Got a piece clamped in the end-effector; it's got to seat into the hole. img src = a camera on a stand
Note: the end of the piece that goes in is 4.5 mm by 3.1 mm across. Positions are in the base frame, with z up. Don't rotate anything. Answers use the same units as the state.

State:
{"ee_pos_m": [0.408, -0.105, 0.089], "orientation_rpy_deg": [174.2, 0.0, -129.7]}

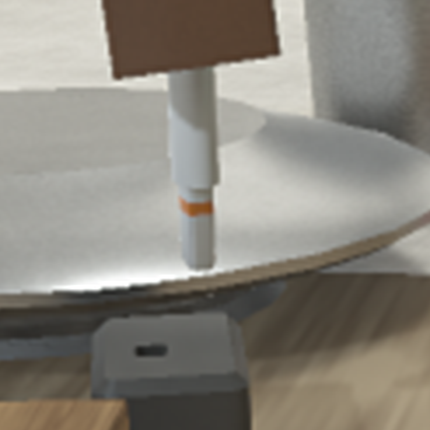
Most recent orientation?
[174.2, 0.0, -129.7]
